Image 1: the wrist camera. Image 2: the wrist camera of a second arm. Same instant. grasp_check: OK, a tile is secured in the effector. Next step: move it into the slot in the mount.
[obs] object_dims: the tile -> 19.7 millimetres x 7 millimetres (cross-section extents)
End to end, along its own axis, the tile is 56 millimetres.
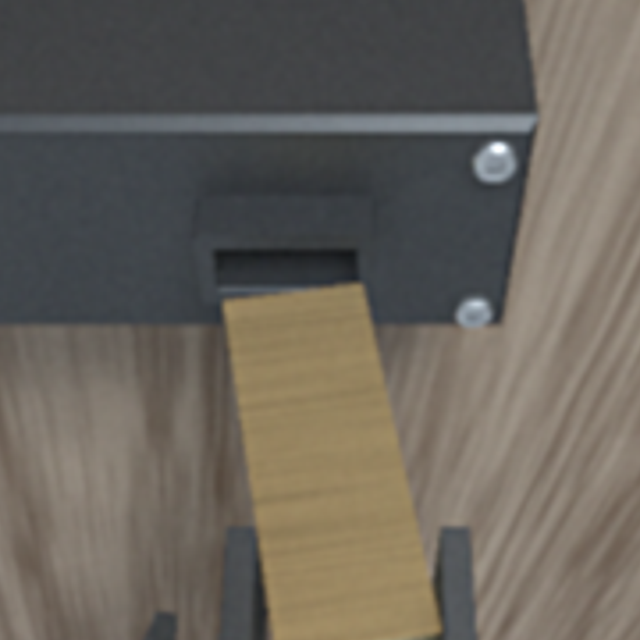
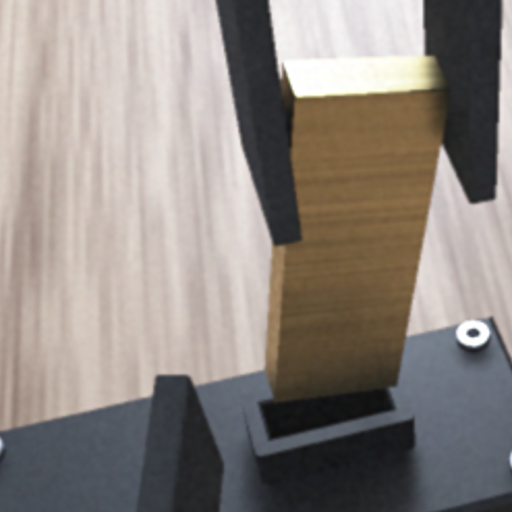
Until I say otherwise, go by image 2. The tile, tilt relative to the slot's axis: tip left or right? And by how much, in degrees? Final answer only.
10° left

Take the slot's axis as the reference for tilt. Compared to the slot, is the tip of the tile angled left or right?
Left.

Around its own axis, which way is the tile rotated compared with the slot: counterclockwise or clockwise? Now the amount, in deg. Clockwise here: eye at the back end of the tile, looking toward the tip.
0°

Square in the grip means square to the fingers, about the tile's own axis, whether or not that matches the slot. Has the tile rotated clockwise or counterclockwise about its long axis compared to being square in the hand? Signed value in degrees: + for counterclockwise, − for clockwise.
0

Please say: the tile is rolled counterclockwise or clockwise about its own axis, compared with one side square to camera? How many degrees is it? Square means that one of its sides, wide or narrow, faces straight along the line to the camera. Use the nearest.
19° counterclockwise

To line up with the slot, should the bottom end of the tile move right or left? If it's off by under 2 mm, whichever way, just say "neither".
neither

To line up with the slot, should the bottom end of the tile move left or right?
left
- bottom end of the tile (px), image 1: (293, 308)
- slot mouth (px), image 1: (286, 270)
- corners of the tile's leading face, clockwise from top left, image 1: (223, 300), (361, 282), (361, 317), (227, 334)
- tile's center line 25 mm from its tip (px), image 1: (320, 450)
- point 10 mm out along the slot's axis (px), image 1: (284, 322)
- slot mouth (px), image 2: (326, 405)
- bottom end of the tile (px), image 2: (331, 378)
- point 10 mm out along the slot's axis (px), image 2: (321, 365)
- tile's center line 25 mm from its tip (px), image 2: (345, 261)
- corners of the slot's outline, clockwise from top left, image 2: (260, 403), (381, 374), (393, 408), (270, 438)
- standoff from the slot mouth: 0.0069 m
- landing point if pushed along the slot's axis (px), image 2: (334, 406)
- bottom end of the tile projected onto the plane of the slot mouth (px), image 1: (294, 273)

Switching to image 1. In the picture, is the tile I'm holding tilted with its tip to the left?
Yes

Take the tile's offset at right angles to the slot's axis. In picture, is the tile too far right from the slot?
Yes

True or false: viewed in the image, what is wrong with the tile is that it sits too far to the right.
True
